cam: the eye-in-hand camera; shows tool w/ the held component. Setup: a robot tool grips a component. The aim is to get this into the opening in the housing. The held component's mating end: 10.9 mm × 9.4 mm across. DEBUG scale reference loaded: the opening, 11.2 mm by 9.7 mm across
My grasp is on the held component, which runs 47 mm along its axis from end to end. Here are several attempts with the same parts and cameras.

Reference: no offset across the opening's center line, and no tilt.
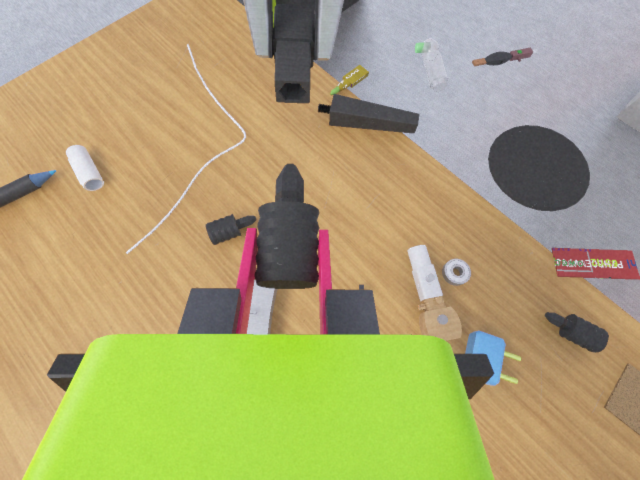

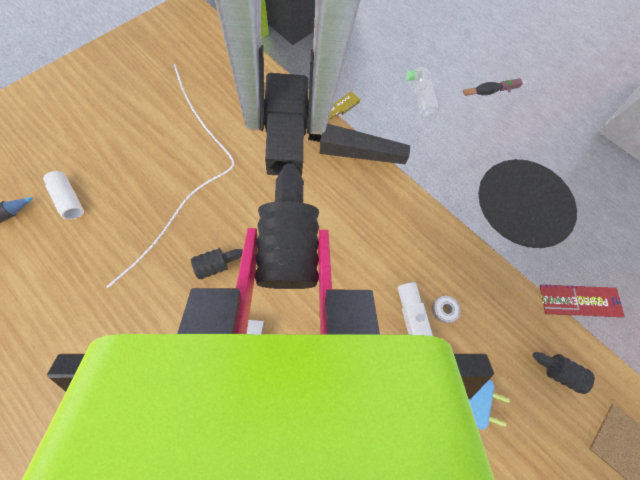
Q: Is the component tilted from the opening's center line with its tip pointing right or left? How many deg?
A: 0°
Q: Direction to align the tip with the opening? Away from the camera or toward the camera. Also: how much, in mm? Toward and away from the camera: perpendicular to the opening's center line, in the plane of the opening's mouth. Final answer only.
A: Away, 3.4 mm
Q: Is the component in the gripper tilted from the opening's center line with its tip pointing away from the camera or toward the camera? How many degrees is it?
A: 0°
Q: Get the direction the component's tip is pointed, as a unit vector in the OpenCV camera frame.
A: [0.00, -0.96, 0.29]
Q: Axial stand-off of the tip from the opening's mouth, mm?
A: 0.9 mm
